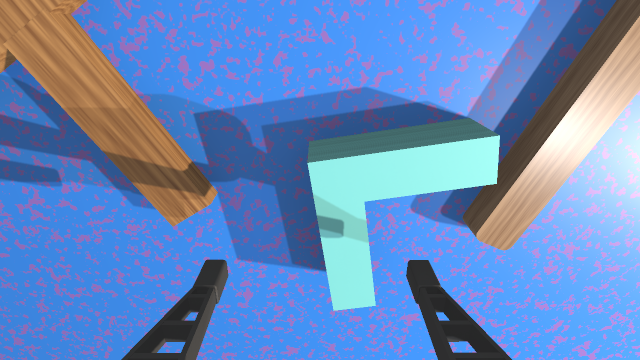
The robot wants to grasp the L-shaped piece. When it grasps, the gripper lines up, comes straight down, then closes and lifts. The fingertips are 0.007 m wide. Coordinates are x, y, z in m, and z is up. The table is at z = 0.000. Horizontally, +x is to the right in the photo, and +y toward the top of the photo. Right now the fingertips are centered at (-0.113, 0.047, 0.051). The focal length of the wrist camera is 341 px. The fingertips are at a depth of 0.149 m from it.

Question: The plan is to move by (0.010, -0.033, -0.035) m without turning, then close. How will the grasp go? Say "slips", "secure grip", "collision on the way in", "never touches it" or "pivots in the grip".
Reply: secure grip

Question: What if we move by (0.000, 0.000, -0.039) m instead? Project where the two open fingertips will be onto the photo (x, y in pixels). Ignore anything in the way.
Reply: (245, 221) and (389, 222)

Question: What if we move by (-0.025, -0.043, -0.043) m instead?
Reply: (210, 280) and (340, 280)

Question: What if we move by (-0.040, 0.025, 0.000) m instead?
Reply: (122, 217) and (314, 217)

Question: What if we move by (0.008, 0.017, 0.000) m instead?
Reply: (241, 234) and (429, 234)

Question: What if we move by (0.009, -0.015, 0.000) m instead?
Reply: (252, 294) and (424, 294)

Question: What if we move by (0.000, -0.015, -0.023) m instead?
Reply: (241, 263) and (393, 264)

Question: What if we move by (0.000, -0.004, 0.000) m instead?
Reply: (228, 276) and (405, 276)
